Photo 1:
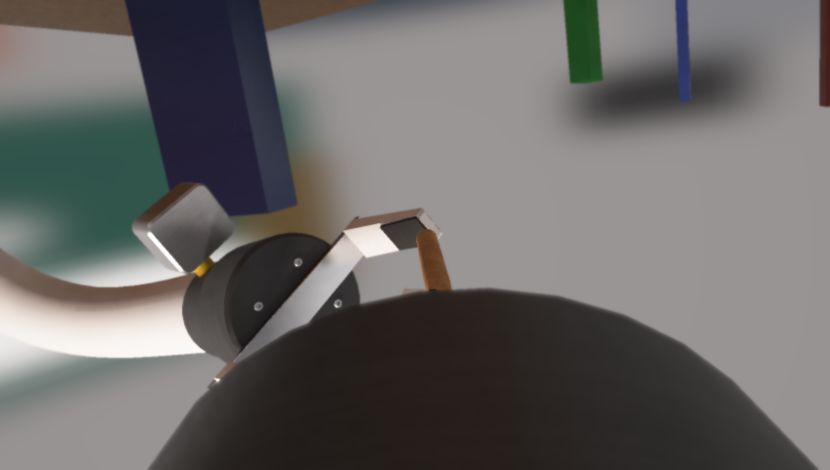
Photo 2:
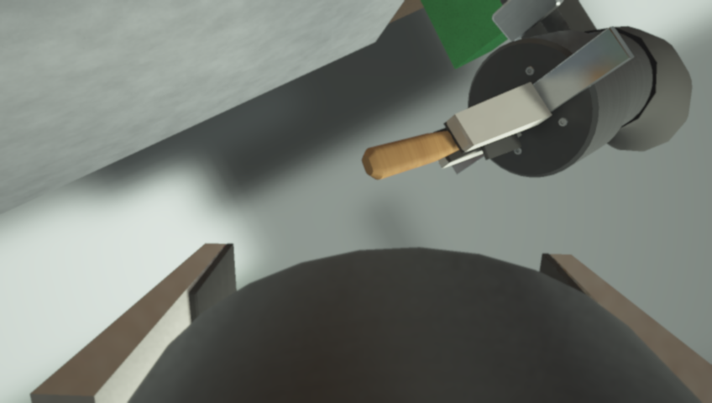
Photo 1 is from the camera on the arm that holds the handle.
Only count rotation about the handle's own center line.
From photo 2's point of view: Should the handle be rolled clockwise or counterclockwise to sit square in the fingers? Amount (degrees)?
Counterclockwise, 11°
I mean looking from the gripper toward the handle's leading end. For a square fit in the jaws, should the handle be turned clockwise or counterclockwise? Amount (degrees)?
Clockwise, 11°
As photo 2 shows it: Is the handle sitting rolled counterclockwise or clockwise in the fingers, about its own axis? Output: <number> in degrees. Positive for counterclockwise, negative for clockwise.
-11
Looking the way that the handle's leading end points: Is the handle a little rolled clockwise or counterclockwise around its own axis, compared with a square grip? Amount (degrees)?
Counterclockwise, 11°
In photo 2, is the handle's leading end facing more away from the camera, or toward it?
Toward
